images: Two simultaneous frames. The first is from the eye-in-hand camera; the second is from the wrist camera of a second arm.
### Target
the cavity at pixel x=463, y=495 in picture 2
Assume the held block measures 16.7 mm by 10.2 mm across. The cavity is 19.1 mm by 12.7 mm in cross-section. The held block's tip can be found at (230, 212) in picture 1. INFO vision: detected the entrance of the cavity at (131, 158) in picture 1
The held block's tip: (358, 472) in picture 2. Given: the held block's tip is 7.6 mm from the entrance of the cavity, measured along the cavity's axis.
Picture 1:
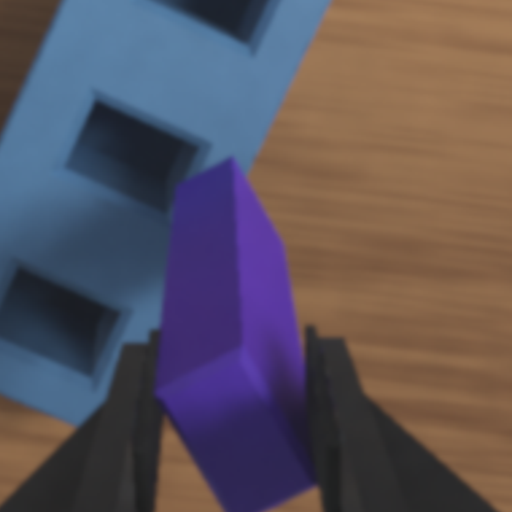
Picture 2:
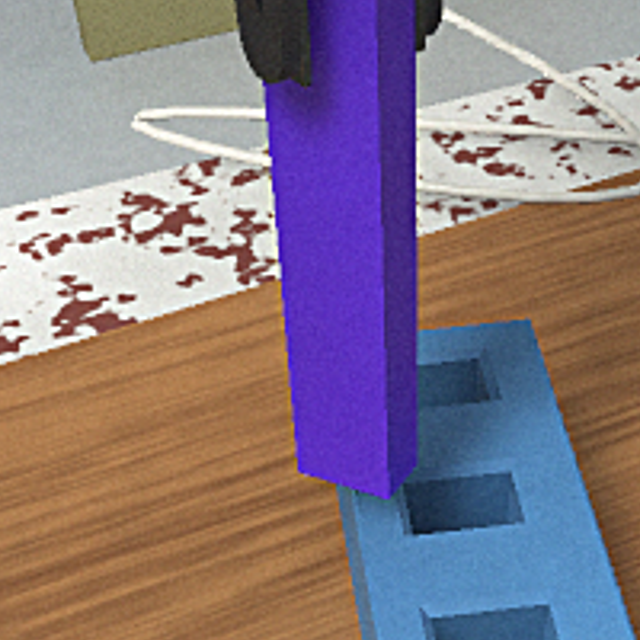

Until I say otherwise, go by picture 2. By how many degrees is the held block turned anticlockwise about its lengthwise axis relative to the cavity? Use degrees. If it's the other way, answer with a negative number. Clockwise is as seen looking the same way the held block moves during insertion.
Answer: -35.6
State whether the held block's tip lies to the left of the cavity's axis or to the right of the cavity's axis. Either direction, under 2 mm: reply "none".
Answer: left
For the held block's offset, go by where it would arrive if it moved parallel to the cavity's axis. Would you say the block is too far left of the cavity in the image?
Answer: Yes
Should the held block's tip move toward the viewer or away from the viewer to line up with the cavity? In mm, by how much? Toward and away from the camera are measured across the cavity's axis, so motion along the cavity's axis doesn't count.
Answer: away, 2.3 mm
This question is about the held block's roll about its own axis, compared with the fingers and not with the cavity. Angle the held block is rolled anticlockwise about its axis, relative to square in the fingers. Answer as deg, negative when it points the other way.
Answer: 27.1
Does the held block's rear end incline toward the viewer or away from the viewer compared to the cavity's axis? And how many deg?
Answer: away, 5.4 degrees
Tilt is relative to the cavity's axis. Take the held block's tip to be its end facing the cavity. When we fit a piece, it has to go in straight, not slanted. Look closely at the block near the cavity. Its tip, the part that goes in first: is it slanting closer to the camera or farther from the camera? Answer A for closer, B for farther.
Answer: A
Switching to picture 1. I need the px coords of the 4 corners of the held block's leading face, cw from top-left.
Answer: (184, 186), (230, 161), (275, 239), (229, 263)
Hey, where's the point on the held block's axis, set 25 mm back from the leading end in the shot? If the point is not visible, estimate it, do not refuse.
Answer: (231, 262)
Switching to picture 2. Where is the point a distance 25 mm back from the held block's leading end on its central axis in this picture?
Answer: (351, 334)
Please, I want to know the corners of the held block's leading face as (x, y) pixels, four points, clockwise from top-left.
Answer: (331, 446), (410, 470), (386, 499), (306, 474)
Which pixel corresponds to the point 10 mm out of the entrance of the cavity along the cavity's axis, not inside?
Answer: (464, 450)
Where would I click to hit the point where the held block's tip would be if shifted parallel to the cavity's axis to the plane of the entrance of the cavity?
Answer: (360, 507)
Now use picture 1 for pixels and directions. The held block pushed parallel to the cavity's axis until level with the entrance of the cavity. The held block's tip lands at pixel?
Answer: (227, 203)
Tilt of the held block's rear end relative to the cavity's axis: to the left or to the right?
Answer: left
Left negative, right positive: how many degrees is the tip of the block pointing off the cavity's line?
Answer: 3.0°
